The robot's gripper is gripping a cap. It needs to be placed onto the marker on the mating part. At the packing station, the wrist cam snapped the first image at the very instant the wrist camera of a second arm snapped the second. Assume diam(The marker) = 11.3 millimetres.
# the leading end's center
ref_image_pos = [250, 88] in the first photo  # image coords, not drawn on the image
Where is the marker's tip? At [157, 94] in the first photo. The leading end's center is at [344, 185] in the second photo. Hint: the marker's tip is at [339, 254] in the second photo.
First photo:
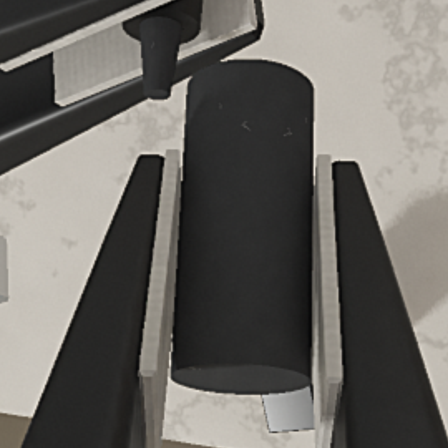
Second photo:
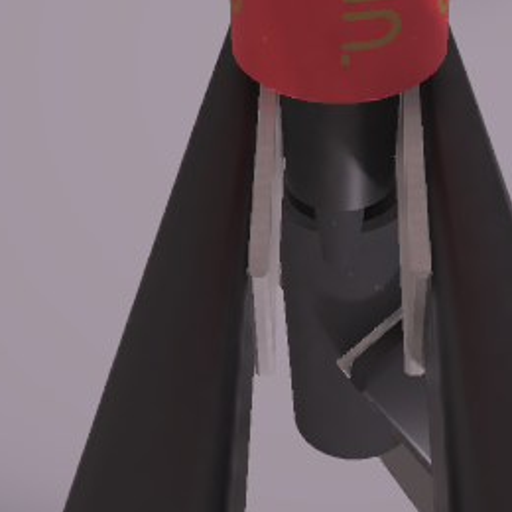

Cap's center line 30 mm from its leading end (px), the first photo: [242, 333]
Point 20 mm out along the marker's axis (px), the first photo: [147, 246]
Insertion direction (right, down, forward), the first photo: [0.04, -0.95, 0.31]
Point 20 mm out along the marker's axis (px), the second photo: [339, 399]
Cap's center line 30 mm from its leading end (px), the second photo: [354, 380]
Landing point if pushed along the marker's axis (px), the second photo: [344, 170]
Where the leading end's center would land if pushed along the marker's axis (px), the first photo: [251, 72]
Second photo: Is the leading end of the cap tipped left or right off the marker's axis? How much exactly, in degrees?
Left, 2°
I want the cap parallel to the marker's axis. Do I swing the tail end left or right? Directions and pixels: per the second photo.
Left
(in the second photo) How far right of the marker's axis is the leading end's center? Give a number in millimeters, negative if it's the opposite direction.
0.5
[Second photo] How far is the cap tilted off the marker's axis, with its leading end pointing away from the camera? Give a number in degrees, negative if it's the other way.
-1
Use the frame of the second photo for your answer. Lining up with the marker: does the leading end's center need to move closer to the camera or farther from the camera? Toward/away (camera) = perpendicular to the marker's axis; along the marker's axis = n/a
Closer
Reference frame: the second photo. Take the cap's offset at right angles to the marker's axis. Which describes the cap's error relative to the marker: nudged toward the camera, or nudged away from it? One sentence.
It's nudged away from the camera.
